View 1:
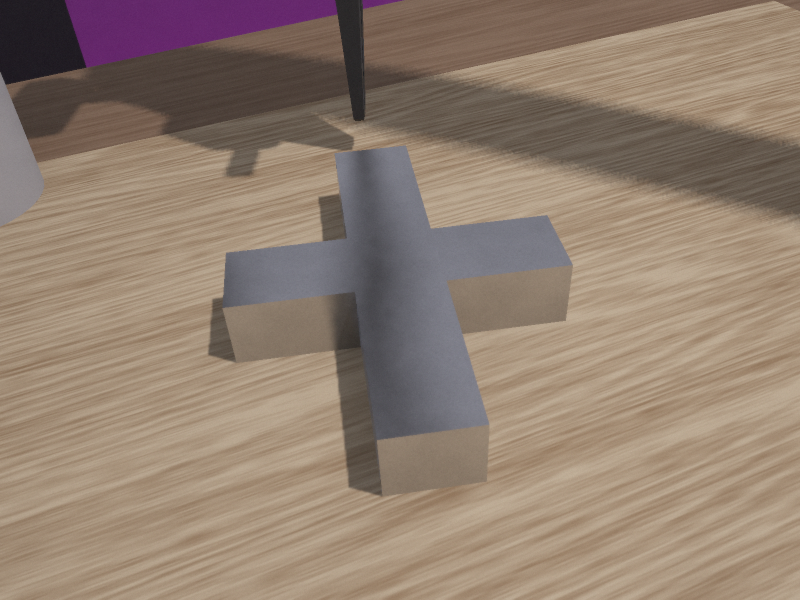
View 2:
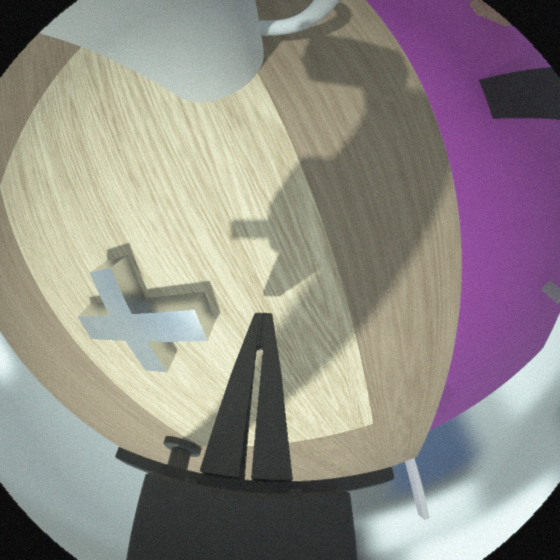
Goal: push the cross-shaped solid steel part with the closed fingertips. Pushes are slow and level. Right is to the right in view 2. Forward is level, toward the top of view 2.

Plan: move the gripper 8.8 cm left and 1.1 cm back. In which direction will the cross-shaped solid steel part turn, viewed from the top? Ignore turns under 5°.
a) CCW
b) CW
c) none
c

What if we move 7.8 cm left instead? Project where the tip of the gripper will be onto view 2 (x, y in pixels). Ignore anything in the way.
(164, 311)

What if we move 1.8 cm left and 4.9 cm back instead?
(245, 359)

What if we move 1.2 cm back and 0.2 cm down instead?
(264, 326)
